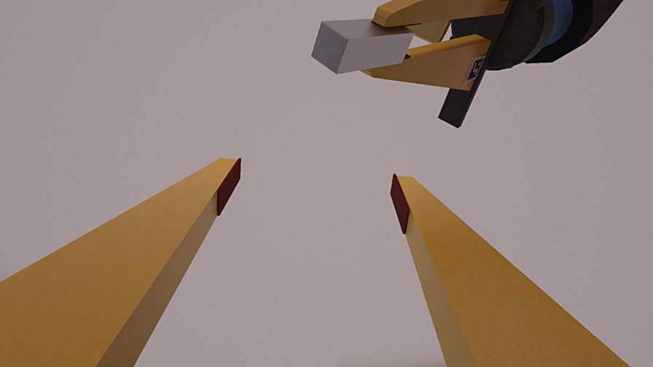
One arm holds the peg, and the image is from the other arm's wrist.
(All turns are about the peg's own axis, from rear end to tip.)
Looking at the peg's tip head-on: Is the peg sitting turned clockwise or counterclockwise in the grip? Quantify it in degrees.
Clockwise, 5°
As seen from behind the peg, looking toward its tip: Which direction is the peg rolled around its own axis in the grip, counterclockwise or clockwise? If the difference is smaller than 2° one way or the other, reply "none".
Counterclockwise
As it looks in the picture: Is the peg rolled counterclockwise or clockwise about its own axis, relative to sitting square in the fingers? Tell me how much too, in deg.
Clockwise, 5°
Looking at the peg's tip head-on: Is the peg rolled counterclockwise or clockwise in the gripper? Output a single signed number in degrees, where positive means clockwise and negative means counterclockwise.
+5
